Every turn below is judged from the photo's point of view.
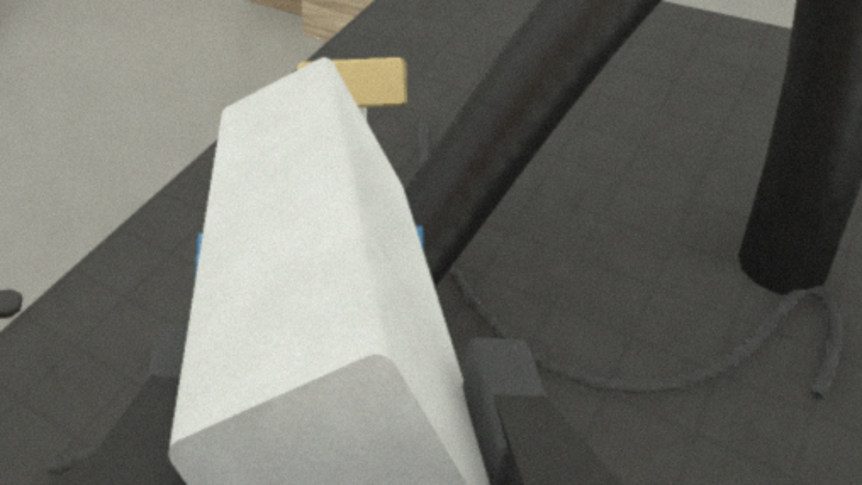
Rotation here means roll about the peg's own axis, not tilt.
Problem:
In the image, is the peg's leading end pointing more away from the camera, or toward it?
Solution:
Away

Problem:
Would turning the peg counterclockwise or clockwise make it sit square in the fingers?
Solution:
Clockwise
